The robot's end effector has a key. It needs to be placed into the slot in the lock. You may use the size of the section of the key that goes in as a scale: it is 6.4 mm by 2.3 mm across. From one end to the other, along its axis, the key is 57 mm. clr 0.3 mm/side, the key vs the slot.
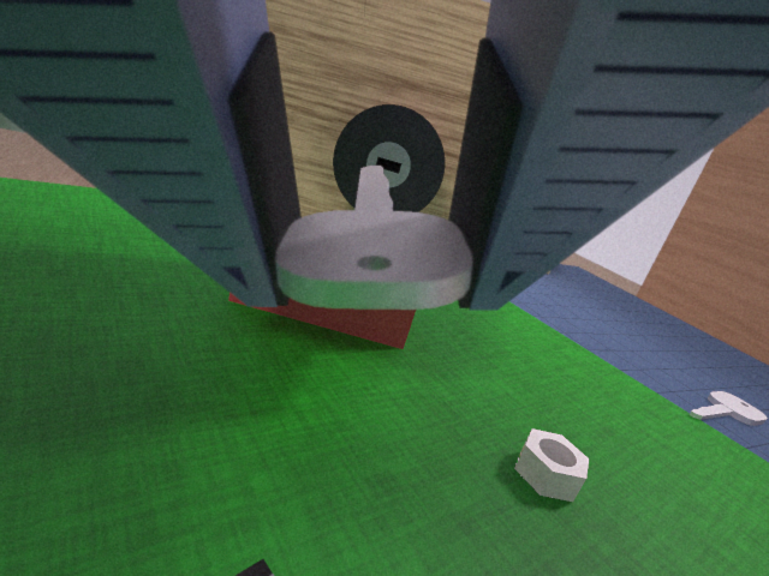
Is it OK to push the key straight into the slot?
No. Swing the key's tail end 5 deg left and 8 deg up in the image, pivoting on its tip. Turn it 14 deg clockwise, as seen from its tail end. Shift the key 1.0 mm right and 0.9 mm down in the image. Then slide it straight in.
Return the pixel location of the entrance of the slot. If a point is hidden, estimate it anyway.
(388,165)
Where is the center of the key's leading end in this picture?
(375,170)
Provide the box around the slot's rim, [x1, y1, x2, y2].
[375, 156, 401, 173]
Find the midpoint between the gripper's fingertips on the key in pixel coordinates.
(374,265)
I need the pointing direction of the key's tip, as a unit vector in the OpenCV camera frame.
[-0.01, -0.47, 0.88]
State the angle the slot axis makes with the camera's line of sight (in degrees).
6 deg
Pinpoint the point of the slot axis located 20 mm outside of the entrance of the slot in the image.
(382,172)
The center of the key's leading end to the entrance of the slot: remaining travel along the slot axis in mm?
Unclear from nearly end-on: roughly 24 to 38 mm. A side view would settle it.
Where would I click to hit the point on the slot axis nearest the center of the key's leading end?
(380,174)
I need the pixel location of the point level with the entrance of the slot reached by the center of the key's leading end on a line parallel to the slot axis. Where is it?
(384,161)
